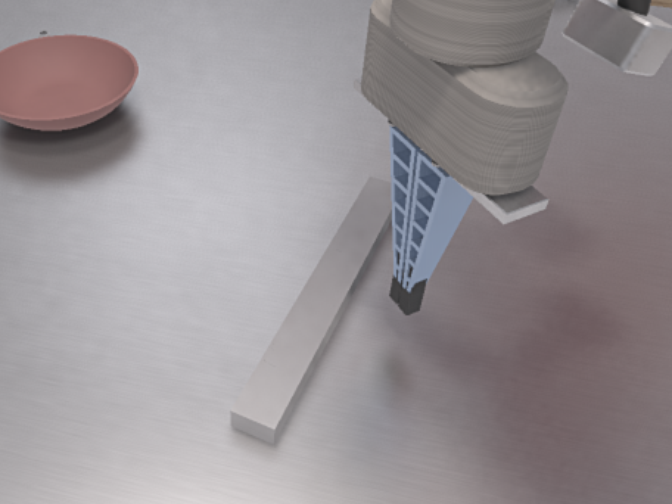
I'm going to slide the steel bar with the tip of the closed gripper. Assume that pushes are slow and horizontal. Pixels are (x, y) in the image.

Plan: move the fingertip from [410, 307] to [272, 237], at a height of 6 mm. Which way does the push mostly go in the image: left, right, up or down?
left

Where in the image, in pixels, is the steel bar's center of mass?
[329, 289]

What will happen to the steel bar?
It slides, and turns counterclockwise by about 35° (seen from above).
